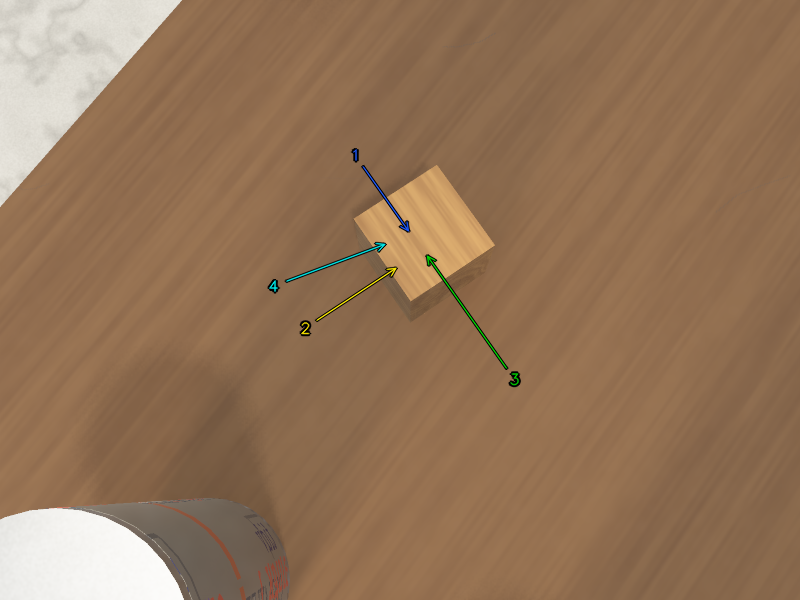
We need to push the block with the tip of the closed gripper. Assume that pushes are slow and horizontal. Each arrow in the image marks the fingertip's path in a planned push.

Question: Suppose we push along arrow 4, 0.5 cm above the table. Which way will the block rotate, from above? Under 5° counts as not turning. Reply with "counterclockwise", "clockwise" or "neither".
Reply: clockwise
